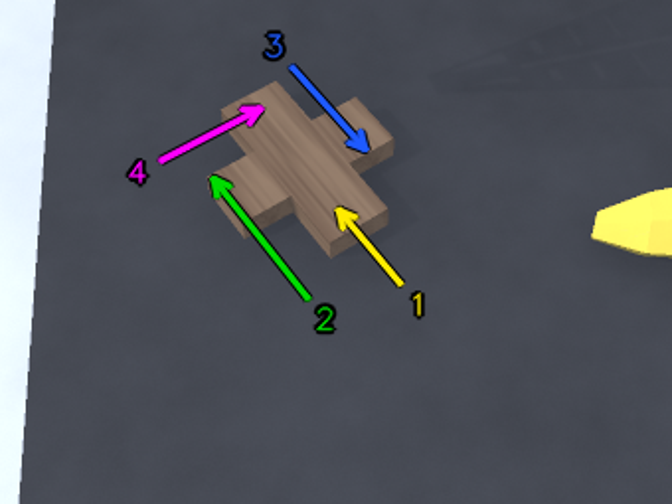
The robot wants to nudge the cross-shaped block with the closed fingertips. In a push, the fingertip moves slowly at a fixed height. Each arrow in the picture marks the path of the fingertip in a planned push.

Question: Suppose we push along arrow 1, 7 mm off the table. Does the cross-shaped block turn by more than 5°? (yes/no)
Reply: no
